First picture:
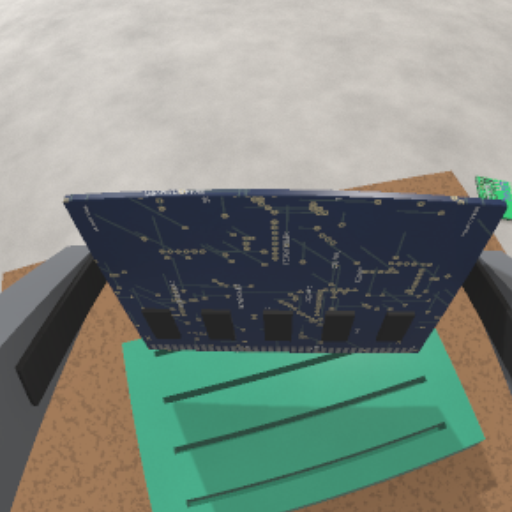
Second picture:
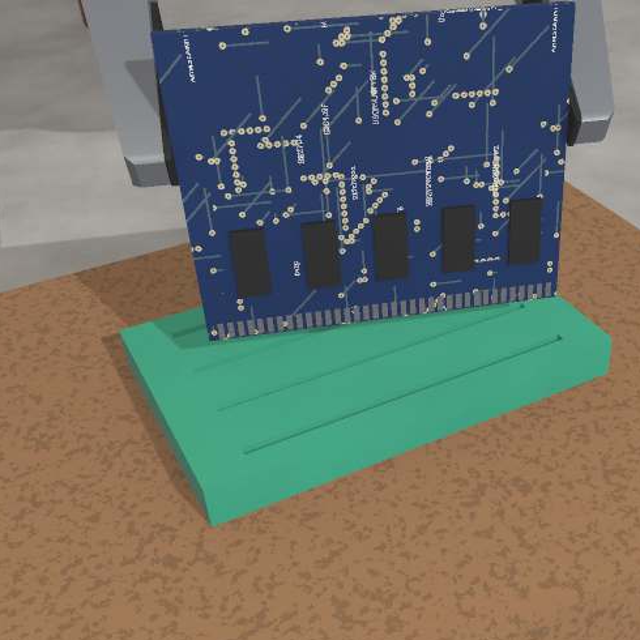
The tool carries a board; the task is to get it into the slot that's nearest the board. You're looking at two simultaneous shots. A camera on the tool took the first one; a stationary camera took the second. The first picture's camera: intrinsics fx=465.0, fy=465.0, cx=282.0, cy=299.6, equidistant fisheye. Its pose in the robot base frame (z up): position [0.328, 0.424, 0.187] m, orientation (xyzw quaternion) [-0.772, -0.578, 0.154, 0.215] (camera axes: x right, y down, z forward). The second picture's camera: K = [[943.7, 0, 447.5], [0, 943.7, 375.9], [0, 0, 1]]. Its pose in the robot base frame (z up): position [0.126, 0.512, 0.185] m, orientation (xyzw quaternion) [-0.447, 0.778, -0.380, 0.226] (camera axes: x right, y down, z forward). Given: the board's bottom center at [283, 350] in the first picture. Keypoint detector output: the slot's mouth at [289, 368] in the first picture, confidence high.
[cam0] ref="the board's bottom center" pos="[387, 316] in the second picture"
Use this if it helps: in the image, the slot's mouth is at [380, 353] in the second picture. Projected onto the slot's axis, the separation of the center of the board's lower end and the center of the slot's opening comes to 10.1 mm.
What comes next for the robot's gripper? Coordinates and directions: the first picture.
Twist the board 17.3 degrees counterclockwise, as seen from its tail end. Move the board 1.9 mm right and 1.1 mm toward the camera. Then slide it straight in.
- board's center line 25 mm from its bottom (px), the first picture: [284, 306]
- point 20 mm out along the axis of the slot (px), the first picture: [291, 338]
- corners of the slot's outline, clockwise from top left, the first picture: [166, 396], [401, 332], [404, 338], [167, 403]
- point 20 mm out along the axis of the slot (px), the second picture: [375, 275]
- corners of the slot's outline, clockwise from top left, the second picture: [220, 404], [516, 304], [521, 308], [224, 409]
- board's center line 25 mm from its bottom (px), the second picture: [381, 210]
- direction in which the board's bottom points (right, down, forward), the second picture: [0.01, 0.81, 0.59]
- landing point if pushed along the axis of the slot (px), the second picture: [390, 355]
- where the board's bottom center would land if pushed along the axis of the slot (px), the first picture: [283, 364]

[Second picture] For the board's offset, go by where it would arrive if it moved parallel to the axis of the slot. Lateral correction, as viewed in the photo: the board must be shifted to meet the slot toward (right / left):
Left

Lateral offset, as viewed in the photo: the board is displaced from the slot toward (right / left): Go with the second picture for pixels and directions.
Right
